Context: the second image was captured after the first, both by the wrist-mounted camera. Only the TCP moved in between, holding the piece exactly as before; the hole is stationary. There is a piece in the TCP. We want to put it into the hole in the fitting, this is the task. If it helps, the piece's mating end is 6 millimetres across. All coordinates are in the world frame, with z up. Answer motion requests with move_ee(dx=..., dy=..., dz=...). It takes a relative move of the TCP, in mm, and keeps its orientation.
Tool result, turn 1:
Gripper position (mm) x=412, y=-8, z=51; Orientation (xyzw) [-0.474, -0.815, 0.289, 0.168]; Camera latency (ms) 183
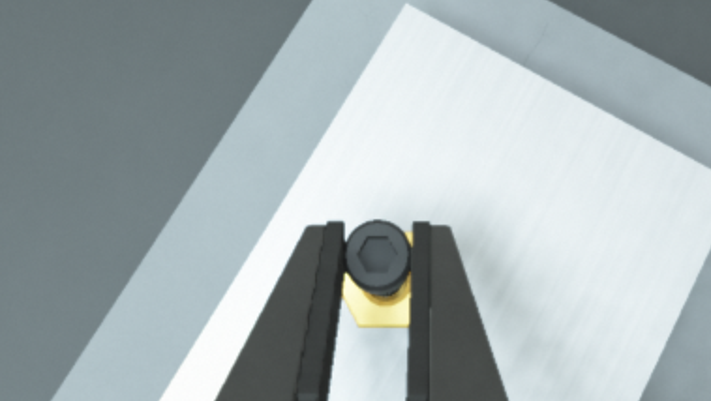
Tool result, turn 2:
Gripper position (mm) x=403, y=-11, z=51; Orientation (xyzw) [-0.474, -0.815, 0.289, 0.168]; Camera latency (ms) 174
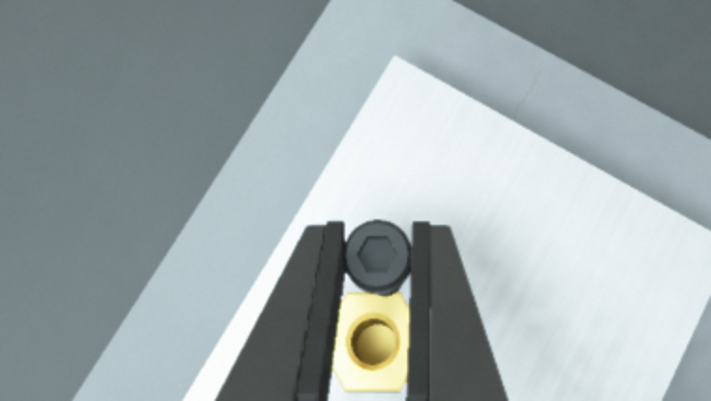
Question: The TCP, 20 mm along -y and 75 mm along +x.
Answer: move_ee(dx=75, dy=-20, dz=0)

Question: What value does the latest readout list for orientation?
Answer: [-0.474, -0.815, 0.289, 0.168]
